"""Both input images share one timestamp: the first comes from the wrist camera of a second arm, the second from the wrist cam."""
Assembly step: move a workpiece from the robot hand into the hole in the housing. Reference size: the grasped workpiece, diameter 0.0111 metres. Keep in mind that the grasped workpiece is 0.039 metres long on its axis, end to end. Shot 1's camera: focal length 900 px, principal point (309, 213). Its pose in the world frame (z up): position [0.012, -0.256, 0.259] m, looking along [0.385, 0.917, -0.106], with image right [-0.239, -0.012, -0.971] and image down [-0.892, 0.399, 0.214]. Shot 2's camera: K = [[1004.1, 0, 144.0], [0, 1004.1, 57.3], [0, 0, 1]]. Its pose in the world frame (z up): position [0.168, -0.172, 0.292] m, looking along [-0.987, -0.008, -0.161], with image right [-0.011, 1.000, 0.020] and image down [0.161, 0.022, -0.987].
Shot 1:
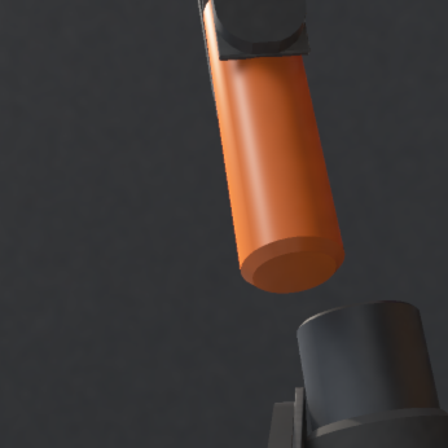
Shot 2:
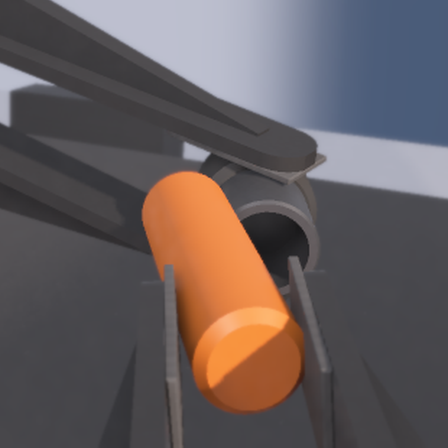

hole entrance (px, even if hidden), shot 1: (357, 320)
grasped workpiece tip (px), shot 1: (294, 272)
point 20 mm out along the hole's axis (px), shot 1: (329, 167)
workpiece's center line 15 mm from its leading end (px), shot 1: (273, 157)
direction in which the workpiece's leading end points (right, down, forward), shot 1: [0.17, 0.84, -0.52]
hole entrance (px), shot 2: (266, 251)
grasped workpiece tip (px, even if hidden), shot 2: (183, 209)
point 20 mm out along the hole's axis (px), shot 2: (285, 326)
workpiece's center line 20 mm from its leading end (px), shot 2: (214, 278)
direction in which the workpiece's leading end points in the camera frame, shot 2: [-0.13, -0.23, 0.96]
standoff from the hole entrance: 2.8 mm
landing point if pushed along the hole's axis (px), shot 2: (183, 201)
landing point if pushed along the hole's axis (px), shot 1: (298, 298)
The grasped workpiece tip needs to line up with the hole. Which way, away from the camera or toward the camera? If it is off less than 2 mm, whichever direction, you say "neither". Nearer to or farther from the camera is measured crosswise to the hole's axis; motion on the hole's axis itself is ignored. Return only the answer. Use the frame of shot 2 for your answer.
away
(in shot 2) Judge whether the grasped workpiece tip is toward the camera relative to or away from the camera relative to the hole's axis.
toward
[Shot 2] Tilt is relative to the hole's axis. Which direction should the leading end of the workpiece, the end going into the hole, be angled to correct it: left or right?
right
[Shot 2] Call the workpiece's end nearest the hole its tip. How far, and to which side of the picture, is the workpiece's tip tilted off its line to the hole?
8° to the left
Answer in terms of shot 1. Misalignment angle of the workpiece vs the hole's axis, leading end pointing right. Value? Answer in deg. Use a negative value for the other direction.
1
